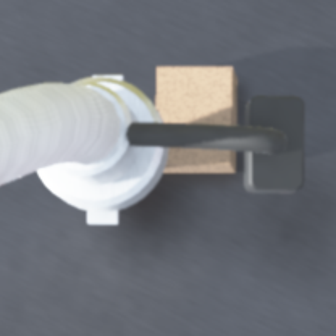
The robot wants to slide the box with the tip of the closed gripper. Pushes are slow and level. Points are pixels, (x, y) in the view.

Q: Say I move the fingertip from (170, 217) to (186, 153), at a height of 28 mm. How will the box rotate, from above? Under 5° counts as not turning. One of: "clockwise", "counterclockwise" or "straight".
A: straight
